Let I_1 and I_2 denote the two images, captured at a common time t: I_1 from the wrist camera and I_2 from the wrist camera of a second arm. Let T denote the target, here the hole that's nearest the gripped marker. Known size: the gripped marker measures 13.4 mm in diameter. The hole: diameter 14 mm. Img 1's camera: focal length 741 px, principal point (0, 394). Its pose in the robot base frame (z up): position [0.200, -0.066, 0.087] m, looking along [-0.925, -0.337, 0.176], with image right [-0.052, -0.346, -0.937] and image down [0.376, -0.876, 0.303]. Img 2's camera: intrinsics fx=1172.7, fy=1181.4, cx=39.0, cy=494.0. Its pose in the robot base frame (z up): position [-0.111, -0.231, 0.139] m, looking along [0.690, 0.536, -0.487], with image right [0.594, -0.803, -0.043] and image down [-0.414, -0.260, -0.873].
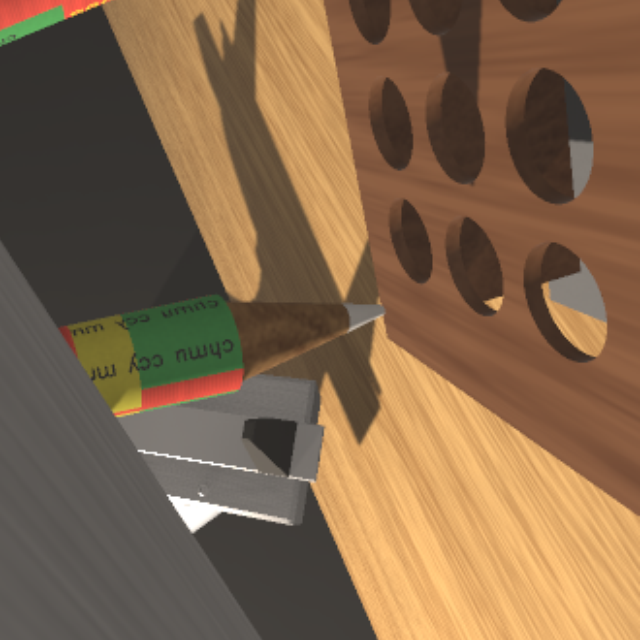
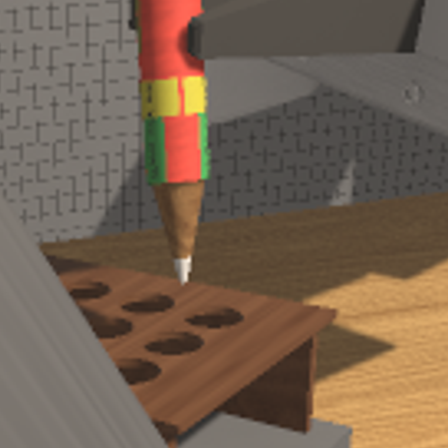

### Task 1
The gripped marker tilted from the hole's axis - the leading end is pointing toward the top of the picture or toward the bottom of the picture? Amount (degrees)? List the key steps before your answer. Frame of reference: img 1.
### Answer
Leading end at (382, 309)
30 mm back along its center line: (161, 356)
If it were straight, that would be at (162, 378)
The difference has a component of 21.3 px toward the top of the picture
At about 7.3 px/mm, that's 21.3 / 7.3 = 2.9 mm
Its tail end leans asin(2.9 / 30) = 6° that way, so its leading end points toward the bottom of the picture
Answer: 6° down
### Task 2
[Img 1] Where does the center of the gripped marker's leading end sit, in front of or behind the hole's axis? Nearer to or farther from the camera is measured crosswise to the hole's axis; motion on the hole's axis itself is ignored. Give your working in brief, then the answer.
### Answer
Img 1: leading end at (382, 309), hole at (472, 266)
Img 2: leading end at (183, 282), hole at (172, 342)
Let g be the gap along the axis, d the offset away from img 1's camera, and s the offset downward in img 1
s ≈ 1.9 mm
In img 1 it looks 11.1 mm out along the axis: 0.92 g + 0.4 d = 11.1
In img 2 it looks 12.9 mm out along the axis: 0.93 g - 0.37 d - 0.05 s = 12.9
Solving: g = 13.1 mm, d = -2.3 mm
Answer: In front
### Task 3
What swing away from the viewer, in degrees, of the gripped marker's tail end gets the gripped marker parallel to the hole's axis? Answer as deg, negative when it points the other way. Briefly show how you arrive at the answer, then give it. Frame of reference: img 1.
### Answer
If it were straight, the gripped marker would be seen about 72° from end-on
It's seen about 62° from end-on
Its tail end leans 72 - 62 = 10° toward the viewer, so its leading end points away from the viewer
Answer: 10
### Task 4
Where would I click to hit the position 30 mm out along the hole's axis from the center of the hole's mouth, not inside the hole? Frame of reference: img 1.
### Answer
(248, 337)
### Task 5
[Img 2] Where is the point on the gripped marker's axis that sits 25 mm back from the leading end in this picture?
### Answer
(176, 162)
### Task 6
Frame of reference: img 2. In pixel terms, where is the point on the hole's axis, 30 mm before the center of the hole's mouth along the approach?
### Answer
(174, 207)
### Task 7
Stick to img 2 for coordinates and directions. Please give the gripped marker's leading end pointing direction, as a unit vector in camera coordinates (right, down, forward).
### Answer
[0.09, 0.95, 0.31]
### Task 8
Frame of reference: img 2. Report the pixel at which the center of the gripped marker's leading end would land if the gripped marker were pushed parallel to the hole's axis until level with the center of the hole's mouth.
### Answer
(182, 339)
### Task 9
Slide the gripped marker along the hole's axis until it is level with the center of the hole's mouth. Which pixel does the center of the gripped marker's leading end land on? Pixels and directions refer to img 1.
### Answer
(485, 277)
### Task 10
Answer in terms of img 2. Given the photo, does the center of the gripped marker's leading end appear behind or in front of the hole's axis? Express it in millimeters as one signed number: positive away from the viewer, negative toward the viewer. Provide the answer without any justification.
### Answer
2.0
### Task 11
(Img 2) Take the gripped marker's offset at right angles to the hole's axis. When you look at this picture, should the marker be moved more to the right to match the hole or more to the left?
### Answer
left
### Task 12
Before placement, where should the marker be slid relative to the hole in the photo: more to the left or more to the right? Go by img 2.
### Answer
It should be slid more to the left.
